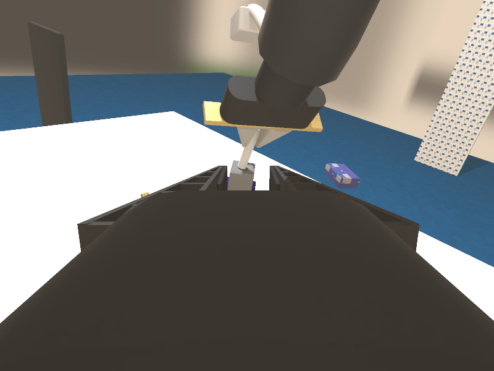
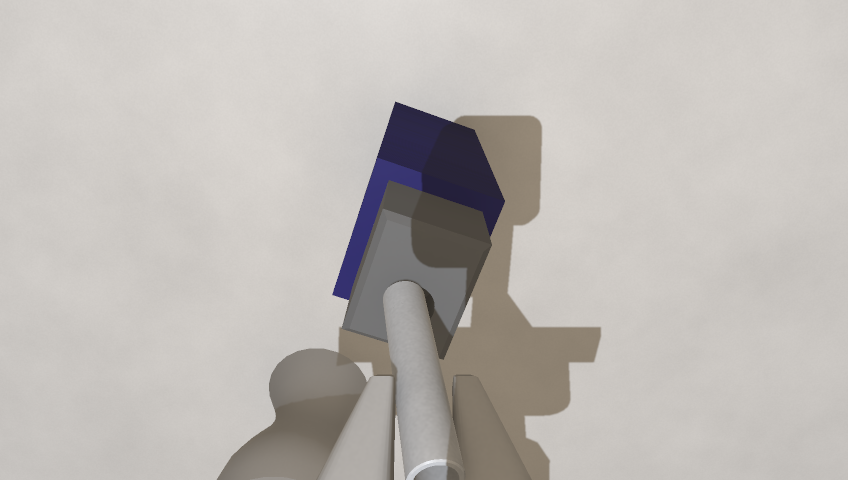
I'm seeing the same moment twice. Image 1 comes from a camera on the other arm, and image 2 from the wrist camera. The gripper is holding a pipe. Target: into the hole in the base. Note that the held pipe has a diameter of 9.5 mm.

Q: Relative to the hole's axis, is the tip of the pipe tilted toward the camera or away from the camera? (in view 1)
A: away

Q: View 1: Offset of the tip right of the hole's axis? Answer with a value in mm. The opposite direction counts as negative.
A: -2.3

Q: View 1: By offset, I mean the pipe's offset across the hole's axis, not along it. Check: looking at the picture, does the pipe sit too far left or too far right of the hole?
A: Too far left

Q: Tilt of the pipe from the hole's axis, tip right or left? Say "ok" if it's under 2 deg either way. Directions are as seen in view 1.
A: left

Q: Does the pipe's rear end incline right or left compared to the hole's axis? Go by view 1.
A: right

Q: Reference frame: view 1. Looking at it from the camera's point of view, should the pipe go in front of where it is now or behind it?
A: front

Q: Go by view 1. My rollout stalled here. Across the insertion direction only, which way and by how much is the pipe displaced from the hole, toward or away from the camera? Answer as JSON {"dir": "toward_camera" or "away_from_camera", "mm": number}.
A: {"dir": "away_from_camera", "mm": 2.0}

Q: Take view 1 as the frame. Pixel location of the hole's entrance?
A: (243, 168)

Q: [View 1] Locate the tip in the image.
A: (241, 166)

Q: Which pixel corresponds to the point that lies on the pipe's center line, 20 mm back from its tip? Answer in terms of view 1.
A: (247, 151)

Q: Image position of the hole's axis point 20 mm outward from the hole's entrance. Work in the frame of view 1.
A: (246, 151)

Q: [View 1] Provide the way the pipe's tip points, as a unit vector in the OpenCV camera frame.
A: [-0.32, 0.78, 0.54]

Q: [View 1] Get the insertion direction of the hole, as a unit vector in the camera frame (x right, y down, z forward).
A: [-0.16, 0.87, 0.46]

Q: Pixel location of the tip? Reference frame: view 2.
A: (403, 298)

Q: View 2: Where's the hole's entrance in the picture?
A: (410, 306)

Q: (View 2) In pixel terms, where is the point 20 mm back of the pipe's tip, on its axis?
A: (414, 357)

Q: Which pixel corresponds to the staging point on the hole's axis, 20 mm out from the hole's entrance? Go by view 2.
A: (408, 353)

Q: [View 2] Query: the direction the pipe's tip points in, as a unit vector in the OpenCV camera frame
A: [-0.13, -0.50, 0.86]

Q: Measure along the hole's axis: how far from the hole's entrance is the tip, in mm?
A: 1.1 mm

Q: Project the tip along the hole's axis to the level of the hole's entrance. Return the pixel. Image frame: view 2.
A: (403, 296)

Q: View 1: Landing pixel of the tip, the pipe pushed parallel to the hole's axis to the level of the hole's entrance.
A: (241, 167)

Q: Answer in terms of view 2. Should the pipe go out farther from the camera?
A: Yes

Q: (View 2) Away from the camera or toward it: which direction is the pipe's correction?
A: Away from the camera.

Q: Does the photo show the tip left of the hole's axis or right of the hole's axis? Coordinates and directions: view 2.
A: left

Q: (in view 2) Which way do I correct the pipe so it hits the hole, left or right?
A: right
